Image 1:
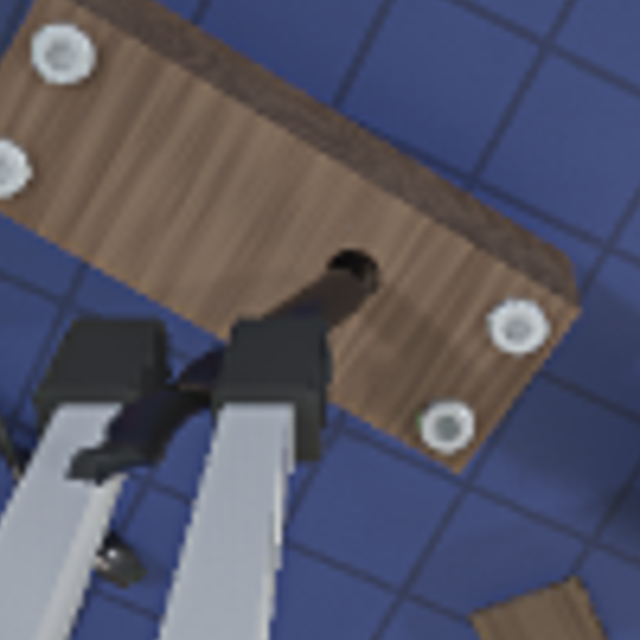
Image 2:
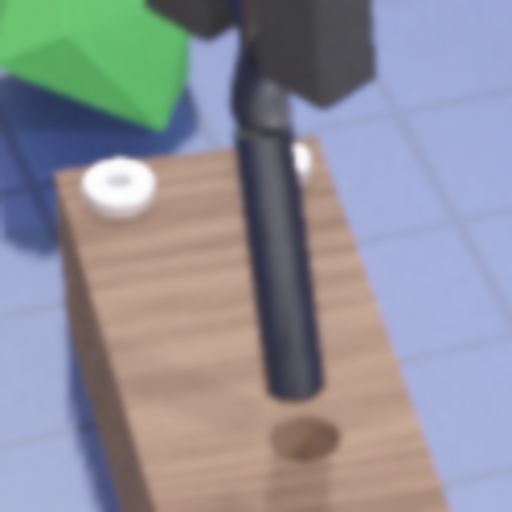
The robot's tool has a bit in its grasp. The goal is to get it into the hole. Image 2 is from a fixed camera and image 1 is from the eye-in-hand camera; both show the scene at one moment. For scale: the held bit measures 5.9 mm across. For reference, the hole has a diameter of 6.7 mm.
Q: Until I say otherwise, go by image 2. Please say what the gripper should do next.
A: Tilt the bit's tail end 4.9 degrees right and 16.8 degrees to the near side, pivoting on its leading end. Move the bit 0.6 mm right and 0.6 mm to the near side. Then push it straight in.
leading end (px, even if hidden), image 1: [342, 292]
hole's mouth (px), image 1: [352, 276]
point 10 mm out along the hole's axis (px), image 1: [346, 309]
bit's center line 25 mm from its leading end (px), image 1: [258, 352]
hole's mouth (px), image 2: [304, 438]
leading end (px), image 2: [296, 394]
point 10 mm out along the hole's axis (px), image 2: [301, 355]
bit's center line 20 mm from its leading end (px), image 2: [271, 195]
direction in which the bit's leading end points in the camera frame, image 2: [0.10, 0.91, 0.41]
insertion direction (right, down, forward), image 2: [0.00, 0.76, 0.65]
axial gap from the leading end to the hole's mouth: 4.9 mm
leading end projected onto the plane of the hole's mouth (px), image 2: [297, 434]
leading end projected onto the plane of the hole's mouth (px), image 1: [344, 276]
